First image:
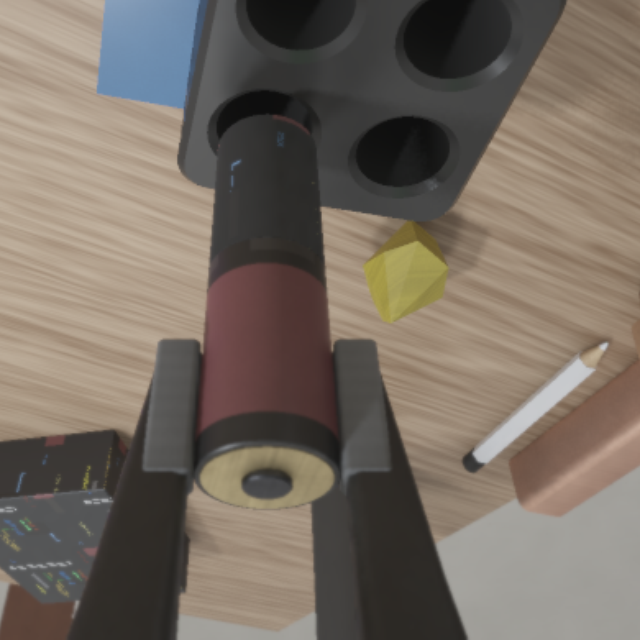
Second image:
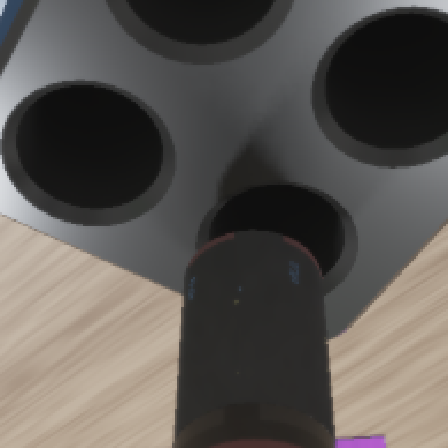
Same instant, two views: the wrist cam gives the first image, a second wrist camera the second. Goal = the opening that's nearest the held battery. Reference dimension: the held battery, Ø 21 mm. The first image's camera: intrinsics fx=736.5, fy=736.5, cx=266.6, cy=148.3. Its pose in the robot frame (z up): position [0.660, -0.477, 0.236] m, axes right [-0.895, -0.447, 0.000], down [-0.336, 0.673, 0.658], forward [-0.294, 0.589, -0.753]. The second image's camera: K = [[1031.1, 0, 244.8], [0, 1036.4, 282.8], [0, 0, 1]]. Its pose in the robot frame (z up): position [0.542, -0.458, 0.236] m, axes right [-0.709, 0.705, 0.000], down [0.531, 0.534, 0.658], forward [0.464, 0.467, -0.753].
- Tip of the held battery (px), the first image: [267, 151]
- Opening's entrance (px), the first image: [264, 134]
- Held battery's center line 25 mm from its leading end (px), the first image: [267, 240]
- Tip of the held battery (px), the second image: [253, 283]
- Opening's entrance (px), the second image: [277, 248]
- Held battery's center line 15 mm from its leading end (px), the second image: [253, 353]
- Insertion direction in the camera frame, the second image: [0.00, -0.66, 0.75]
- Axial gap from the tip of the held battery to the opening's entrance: 11 mm
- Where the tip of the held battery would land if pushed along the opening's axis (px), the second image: [252, 238]
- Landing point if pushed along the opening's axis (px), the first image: [267, 120]

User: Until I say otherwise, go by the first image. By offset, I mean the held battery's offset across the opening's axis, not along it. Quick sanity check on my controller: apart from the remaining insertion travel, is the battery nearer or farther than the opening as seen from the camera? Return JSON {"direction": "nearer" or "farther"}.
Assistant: {"direction": "nearer"}

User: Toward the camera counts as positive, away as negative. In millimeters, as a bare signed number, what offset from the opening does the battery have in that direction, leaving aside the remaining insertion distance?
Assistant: 4

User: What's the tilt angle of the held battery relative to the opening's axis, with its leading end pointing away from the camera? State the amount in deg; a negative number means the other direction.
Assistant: 0.0

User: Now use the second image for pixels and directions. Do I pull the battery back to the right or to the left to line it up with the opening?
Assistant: right

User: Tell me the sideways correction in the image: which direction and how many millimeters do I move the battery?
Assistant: Right, 4 mm
